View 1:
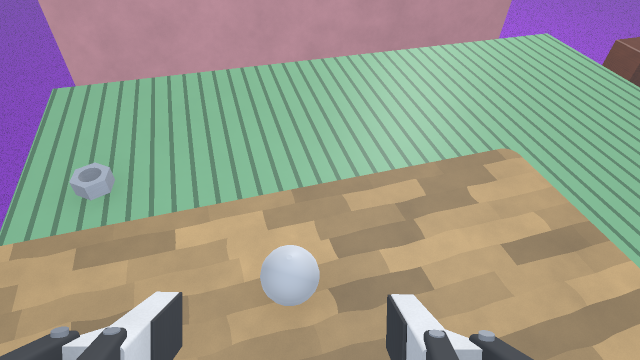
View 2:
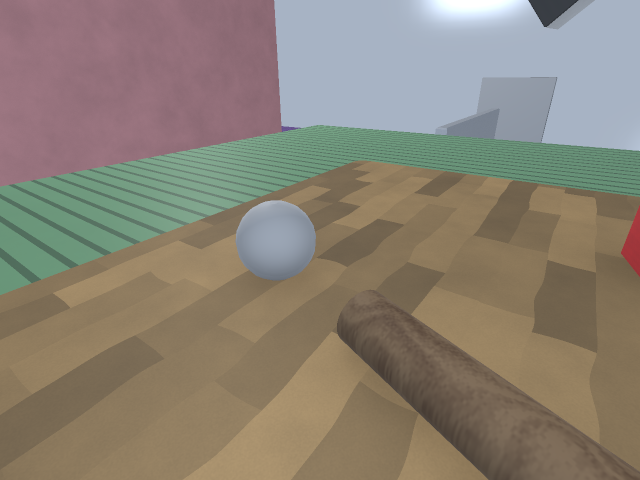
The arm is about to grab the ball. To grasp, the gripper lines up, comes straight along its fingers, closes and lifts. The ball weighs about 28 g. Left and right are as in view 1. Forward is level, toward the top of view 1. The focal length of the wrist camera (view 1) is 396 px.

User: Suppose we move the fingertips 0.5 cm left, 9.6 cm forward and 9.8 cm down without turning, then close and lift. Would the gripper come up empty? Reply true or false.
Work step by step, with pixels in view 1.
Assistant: Open fingertips: [236, 263] and [346, 264]
Their height above the table: 3.0 cm
Way in: clear.
The fingers overlap it by 2.1 cm from their tips.
Width at the pads: 4.3 cm
Once gripped, the pads press on it head-on.
Weight: about 28 g
Center of mass: [290, 275]
The pads can hold that.
Answer: false

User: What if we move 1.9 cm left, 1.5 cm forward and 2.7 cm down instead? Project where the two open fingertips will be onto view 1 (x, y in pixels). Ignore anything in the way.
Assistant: [163, 317] and [336, 318]

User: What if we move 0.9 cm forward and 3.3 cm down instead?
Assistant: [201, 335] and [374, 336]

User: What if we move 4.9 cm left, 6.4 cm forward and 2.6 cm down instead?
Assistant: [133, 234] and [280, 236]

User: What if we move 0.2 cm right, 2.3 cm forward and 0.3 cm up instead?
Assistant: [199, 266] and [385, 268]

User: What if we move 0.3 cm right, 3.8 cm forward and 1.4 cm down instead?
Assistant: [213, 261] and [379, 263]

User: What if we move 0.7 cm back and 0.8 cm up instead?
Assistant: [173, 324] and [391, 326]
